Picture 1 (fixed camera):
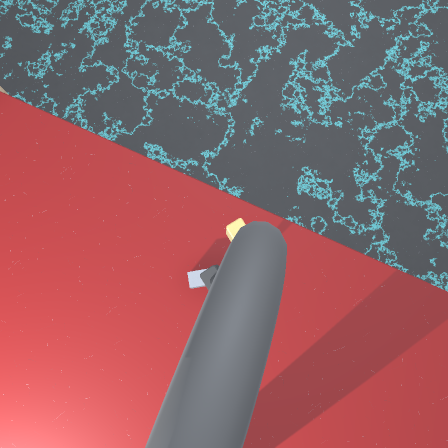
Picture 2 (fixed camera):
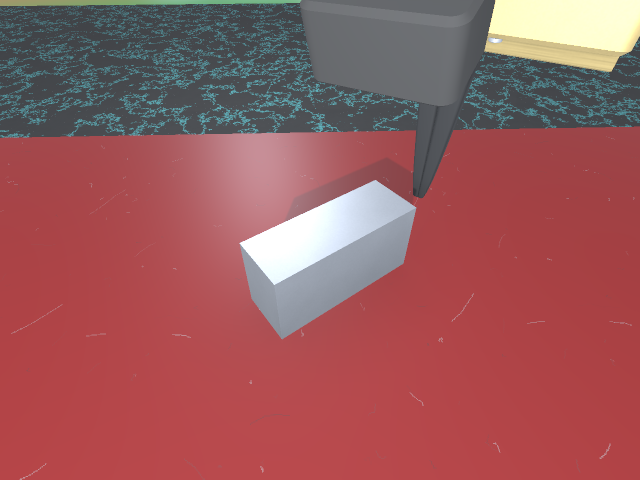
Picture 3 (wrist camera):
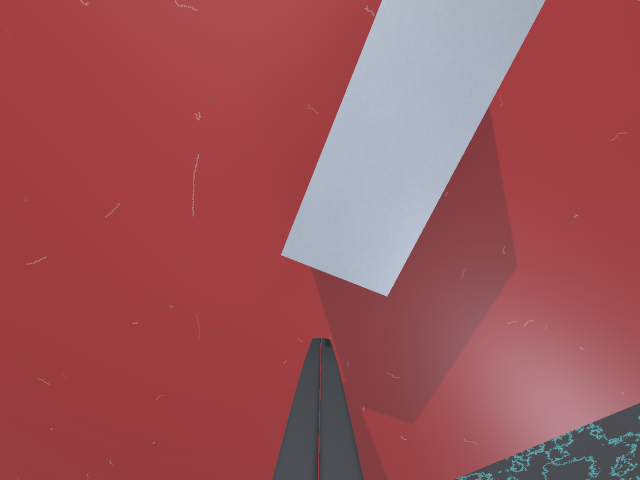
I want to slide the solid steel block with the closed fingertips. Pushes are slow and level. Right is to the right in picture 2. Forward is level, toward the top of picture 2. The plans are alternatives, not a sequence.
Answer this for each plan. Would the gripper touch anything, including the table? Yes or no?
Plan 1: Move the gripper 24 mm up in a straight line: No
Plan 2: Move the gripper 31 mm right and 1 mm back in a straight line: No
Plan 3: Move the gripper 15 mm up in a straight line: No
